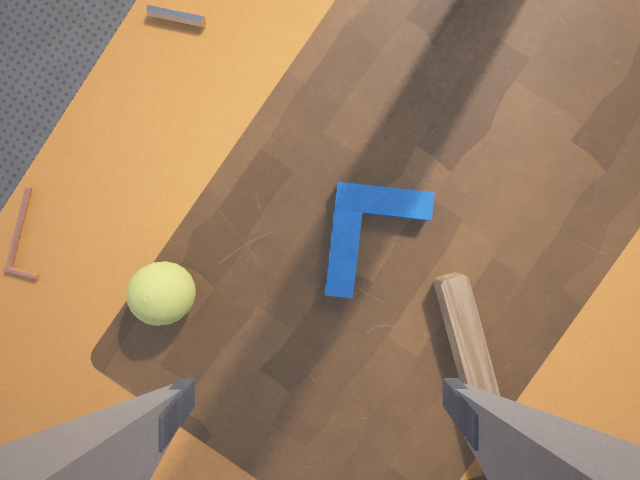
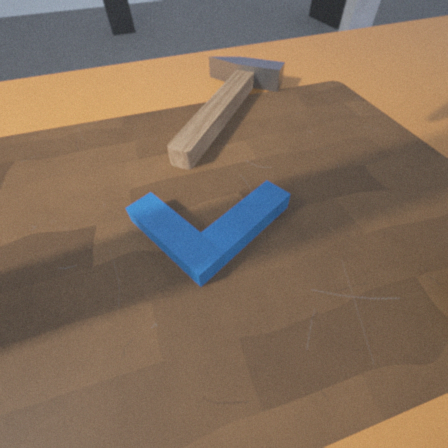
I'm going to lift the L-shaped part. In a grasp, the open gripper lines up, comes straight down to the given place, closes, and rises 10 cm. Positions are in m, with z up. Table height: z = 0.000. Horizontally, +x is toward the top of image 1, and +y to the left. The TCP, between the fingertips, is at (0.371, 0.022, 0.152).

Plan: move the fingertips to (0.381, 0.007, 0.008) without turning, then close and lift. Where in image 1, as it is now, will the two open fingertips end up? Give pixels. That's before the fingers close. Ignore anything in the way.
(279, 295) and (394, 295)

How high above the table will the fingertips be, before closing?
0.008 m

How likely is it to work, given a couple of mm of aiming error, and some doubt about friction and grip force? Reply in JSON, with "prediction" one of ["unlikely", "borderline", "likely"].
{"prediction": "likely"}
